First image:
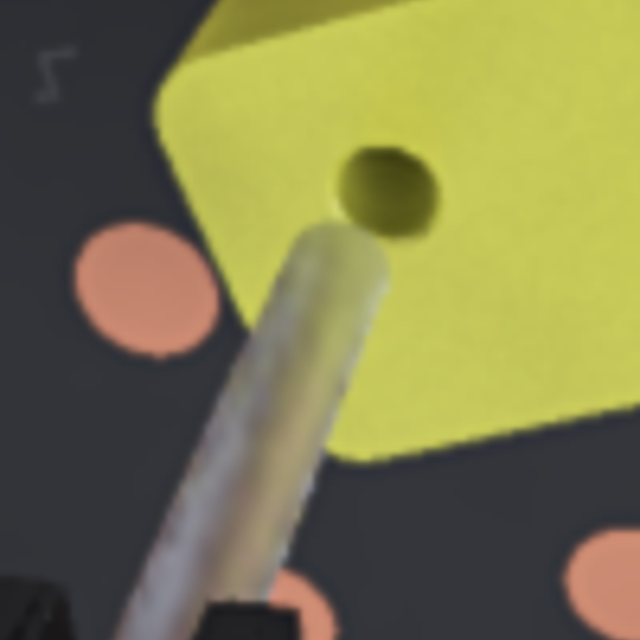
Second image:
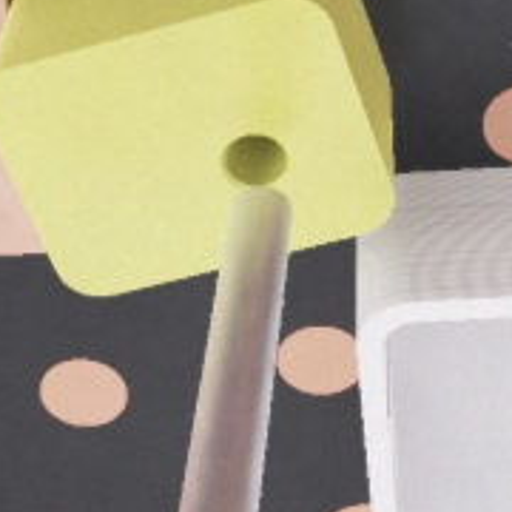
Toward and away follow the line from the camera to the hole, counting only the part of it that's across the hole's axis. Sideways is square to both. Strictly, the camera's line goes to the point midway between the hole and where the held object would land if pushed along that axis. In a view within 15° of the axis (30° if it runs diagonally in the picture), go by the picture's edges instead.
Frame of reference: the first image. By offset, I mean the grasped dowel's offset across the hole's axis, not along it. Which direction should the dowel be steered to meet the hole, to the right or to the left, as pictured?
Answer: It should be steered to the right.
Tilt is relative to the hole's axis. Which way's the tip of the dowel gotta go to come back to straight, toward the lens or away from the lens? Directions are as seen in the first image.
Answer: Toward
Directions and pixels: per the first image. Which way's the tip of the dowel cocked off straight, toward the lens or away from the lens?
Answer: Away
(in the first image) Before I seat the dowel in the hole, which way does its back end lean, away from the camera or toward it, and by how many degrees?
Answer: Toward the camera, by 4.1 degrees.
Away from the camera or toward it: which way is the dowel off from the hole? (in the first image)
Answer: away
